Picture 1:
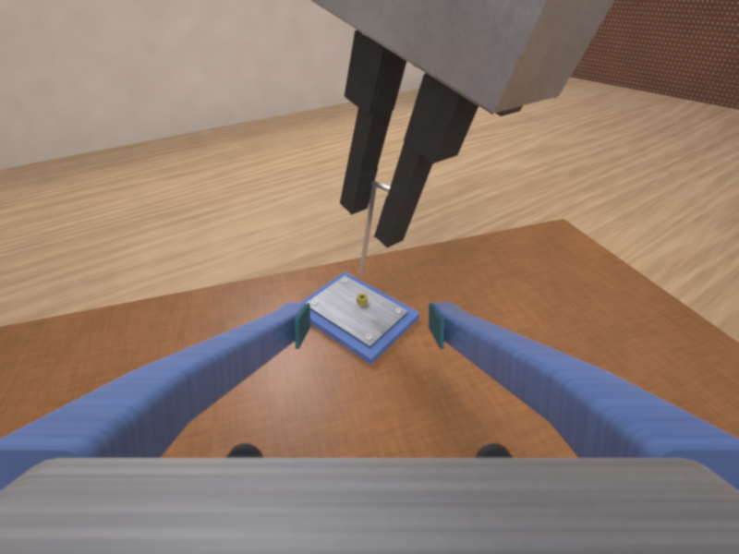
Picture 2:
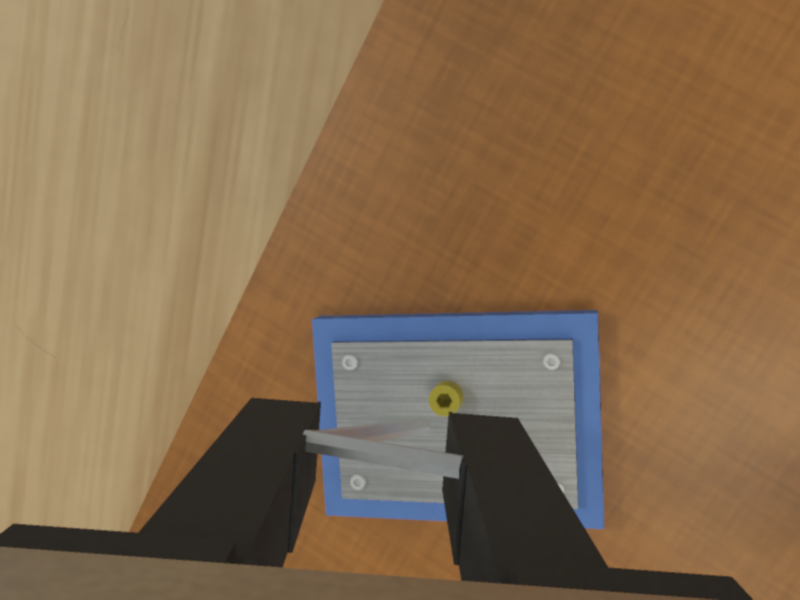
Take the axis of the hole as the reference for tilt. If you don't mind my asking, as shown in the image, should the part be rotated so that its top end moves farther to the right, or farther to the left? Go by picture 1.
Its top end should move 9° farther to the left.
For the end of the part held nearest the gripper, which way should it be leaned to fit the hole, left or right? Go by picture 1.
left
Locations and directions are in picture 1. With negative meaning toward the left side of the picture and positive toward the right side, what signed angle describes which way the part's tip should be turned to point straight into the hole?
+9°
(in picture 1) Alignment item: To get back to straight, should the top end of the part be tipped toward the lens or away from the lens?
The top end should be tipped 11° toward the lens.
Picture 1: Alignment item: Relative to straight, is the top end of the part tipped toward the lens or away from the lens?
The top end is tipped 11° away from the lens.
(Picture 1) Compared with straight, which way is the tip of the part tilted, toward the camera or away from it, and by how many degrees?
Toward the camera, 11°
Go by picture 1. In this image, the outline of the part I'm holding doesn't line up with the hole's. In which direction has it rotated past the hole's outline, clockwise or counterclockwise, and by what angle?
Clockwise, 8°.
